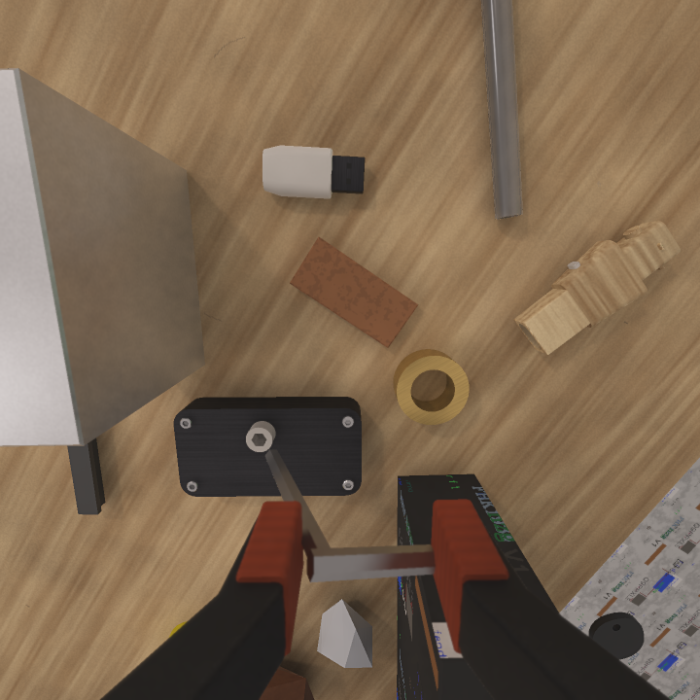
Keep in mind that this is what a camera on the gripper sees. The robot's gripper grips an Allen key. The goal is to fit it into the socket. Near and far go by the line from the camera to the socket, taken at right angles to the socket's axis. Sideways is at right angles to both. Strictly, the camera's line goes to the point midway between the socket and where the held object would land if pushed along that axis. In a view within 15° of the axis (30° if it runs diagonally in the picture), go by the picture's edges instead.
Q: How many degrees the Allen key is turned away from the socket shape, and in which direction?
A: 11.7° clockwise
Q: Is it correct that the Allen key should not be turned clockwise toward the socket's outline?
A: Yes
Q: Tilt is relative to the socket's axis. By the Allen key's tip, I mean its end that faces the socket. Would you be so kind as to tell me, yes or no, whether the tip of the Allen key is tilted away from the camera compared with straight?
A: Yes
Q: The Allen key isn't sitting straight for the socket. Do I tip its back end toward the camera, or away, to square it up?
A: Away
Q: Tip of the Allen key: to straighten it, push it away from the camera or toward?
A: Toward
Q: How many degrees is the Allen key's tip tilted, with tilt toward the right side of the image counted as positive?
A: -13.4°
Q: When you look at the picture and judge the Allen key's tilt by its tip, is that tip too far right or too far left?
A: The tip is too far left.
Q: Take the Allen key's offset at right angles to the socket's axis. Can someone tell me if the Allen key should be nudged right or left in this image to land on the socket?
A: It should be nudged left.
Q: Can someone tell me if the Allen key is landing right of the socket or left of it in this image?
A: It's landing right of it.
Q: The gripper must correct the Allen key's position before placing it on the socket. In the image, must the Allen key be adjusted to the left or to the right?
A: To the left
